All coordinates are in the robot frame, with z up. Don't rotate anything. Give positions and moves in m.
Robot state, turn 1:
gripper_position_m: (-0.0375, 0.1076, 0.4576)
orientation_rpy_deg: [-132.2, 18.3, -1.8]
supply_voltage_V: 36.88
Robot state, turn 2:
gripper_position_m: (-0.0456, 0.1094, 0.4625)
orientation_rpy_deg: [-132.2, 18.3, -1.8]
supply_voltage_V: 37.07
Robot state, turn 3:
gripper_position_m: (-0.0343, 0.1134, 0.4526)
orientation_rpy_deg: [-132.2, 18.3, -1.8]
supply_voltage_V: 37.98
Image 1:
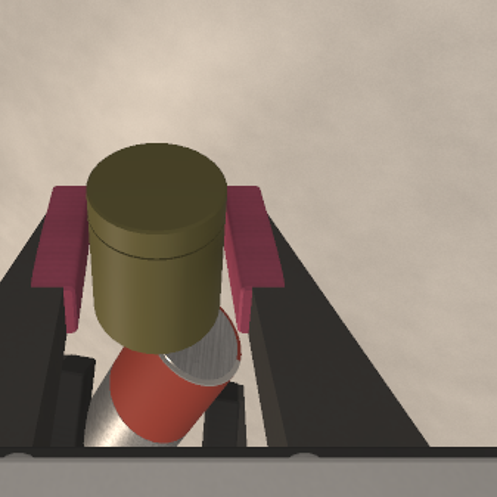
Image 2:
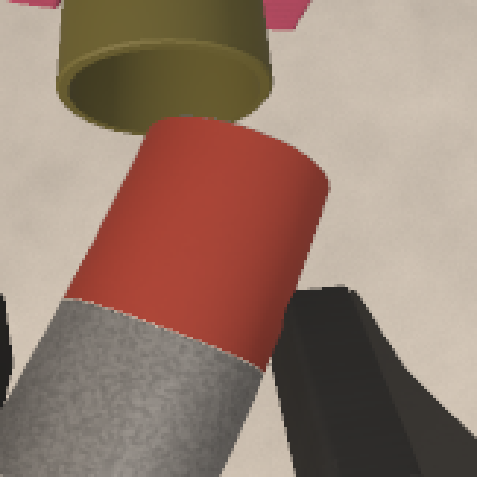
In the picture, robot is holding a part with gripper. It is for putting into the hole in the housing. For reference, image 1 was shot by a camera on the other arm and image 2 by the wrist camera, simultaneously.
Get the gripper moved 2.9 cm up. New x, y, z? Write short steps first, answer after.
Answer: Now at (-0.0343, 0.1134, 0.4526)
Move by (0.0000, 0.0000, 0.0290)
x: -0.0343 + 0.0000 = -0.0343
y: 0.1134 + 0.0000 = 0.1134
z: 0.4526 + 0.0290 = 0.4816
Final answer: (-0.0343, 0.1134, 0.4816)
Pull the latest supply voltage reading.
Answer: 37.98 V
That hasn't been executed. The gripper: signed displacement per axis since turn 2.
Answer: (0.0113, 0.0040, -0.0099)
